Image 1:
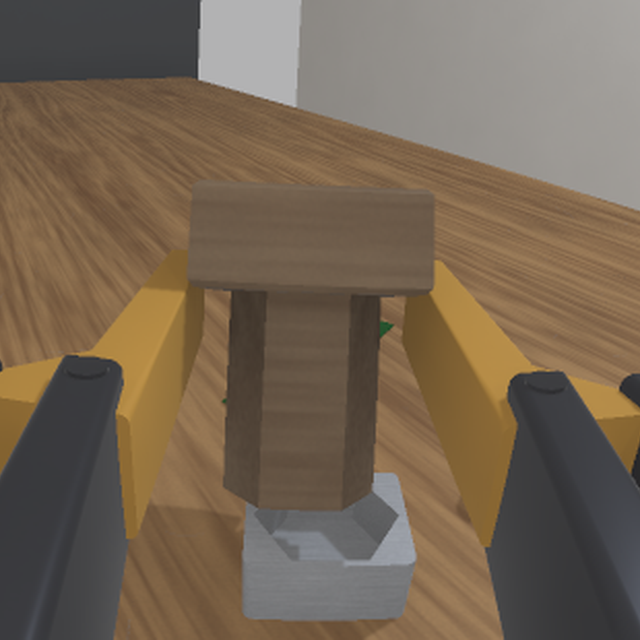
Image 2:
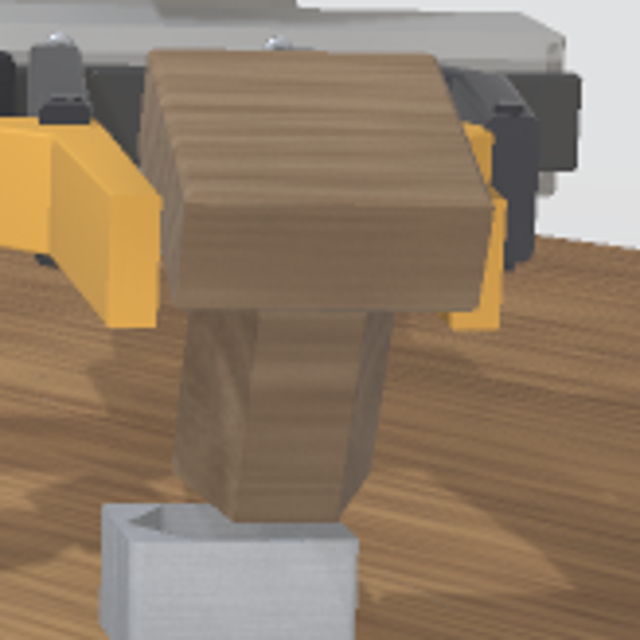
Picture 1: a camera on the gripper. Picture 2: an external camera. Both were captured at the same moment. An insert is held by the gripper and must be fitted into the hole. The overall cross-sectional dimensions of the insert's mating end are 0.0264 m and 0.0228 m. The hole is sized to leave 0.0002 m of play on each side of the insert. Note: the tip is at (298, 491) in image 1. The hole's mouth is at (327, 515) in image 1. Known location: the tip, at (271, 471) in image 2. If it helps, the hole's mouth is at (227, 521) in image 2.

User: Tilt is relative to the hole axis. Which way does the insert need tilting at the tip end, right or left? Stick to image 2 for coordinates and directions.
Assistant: Right

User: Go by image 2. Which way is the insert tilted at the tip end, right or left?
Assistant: Left

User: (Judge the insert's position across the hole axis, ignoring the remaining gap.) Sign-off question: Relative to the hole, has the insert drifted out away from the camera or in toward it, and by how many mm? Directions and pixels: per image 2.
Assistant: Out away from the camera, 1.5 mm

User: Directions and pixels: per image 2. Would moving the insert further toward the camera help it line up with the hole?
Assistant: Yes

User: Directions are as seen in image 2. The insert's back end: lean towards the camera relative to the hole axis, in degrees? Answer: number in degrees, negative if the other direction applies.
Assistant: 25

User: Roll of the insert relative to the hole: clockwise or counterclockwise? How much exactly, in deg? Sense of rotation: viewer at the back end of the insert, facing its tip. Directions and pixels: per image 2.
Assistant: clockwise, 1°
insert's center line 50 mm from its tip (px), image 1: (309, 213)
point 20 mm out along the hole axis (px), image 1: (335, 431)
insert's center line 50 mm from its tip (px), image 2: (315, 135)
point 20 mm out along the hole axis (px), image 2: (232, 369)
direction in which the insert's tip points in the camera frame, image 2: [-0.09, 0.83, 0.55]
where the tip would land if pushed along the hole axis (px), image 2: (269, 521)
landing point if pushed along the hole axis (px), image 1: (296, 516)

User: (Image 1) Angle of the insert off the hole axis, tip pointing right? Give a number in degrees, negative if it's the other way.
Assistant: 2

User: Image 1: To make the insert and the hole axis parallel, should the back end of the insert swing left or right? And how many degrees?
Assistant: right, 2°

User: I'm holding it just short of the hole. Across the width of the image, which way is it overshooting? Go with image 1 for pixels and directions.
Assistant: To the left.
